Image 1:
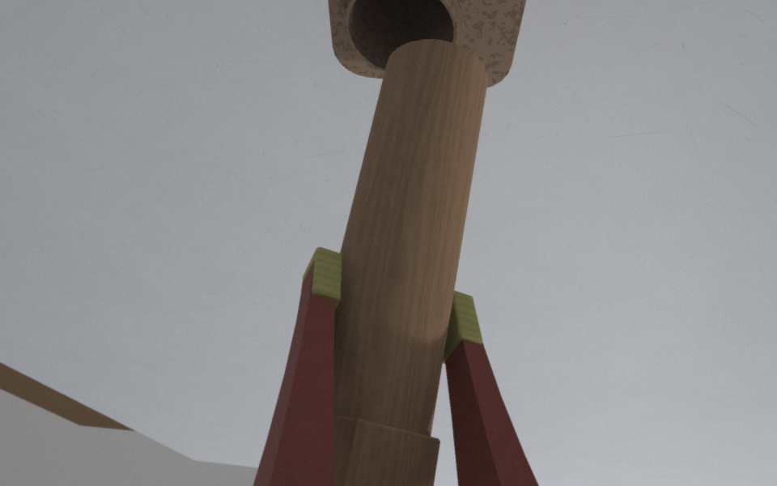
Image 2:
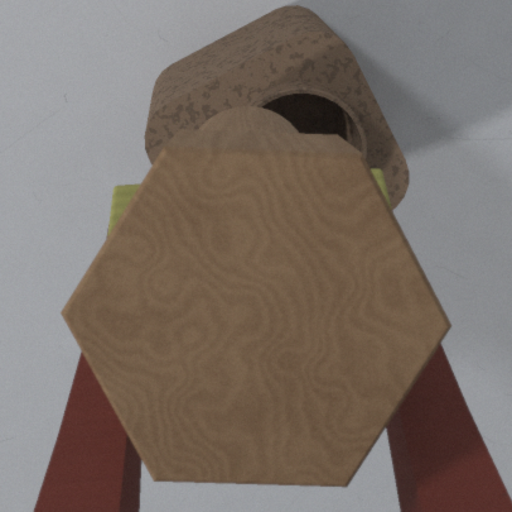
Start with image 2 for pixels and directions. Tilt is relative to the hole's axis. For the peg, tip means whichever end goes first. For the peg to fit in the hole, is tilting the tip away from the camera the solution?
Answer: No

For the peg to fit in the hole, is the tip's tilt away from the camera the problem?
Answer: Yes

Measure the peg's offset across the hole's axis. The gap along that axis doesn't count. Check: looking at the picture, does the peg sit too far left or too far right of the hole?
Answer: Too far left
